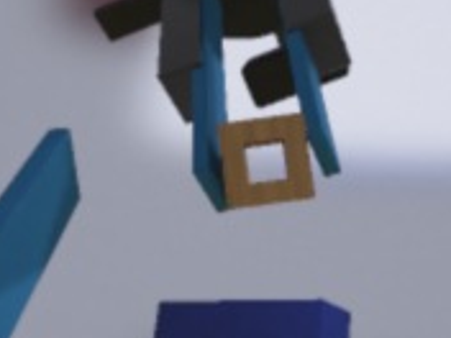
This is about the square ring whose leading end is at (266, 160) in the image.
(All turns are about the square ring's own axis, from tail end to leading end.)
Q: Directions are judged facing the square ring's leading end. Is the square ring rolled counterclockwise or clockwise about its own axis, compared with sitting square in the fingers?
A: Clockwise

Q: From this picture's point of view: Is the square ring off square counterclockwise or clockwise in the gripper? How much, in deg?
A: Clockwise, 11 degrees

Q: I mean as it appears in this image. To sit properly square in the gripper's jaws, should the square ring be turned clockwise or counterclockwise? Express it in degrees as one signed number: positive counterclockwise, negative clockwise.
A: 11

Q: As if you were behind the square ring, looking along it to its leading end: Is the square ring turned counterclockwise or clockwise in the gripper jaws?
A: Counterclockwise
